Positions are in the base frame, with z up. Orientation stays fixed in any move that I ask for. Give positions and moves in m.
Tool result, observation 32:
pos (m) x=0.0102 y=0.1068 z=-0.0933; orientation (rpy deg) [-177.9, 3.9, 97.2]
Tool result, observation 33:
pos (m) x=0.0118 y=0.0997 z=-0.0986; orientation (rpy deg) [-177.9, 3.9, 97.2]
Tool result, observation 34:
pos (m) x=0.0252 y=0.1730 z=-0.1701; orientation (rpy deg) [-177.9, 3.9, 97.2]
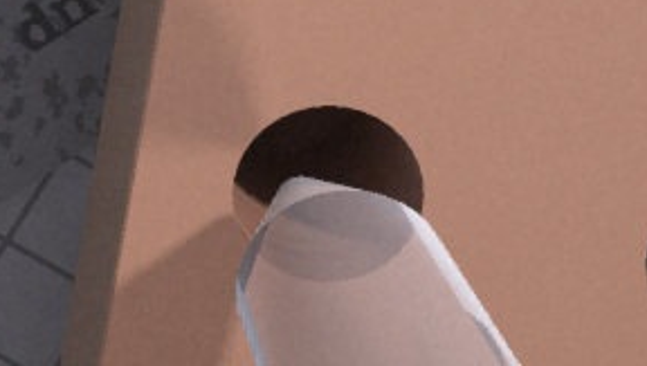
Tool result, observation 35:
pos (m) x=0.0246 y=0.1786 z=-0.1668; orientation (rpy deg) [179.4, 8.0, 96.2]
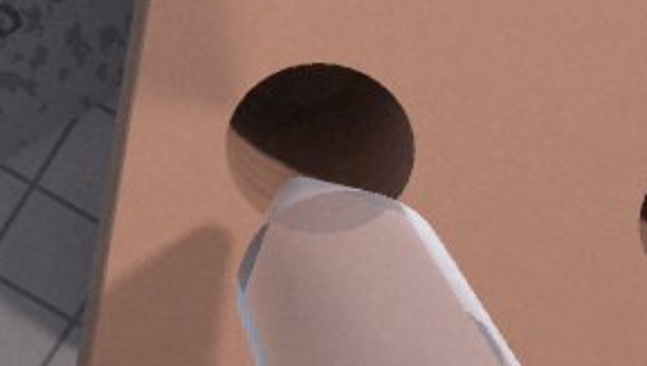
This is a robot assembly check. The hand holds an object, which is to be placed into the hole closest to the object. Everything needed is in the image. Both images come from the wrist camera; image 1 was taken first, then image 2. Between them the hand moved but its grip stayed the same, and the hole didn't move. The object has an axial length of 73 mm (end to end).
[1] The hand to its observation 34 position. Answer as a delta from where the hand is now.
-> x=0.0006 y=-0.0056 z=-0.0033
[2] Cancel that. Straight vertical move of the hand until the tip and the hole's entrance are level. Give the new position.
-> x=0.0246 y=0.1786 z=-0.1781
